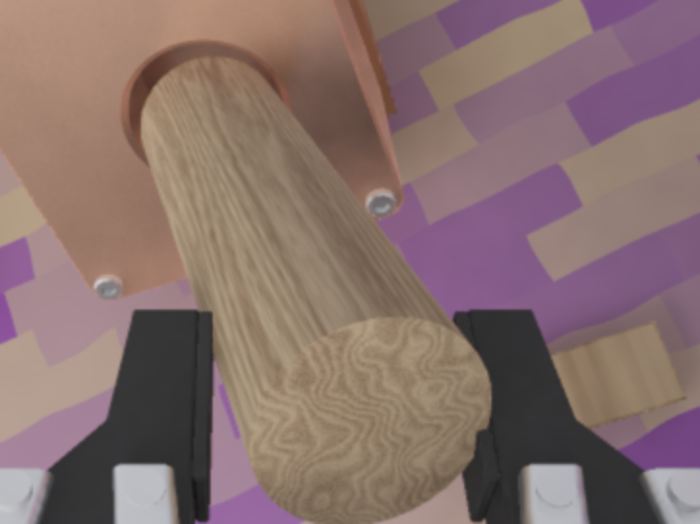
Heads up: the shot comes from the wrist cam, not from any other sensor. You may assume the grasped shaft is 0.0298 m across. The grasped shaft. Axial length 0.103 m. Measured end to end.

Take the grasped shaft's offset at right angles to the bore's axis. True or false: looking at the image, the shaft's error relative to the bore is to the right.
True

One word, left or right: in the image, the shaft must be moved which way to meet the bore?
left

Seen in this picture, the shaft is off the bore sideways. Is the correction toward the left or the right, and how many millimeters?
Toward the left, 1 mm

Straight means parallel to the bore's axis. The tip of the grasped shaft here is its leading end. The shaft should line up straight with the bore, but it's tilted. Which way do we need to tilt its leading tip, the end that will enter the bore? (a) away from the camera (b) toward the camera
b

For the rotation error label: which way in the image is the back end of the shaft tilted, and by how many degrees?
Right, 12°

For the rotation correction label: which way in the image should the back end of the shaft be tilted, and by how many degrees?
Left, 12°
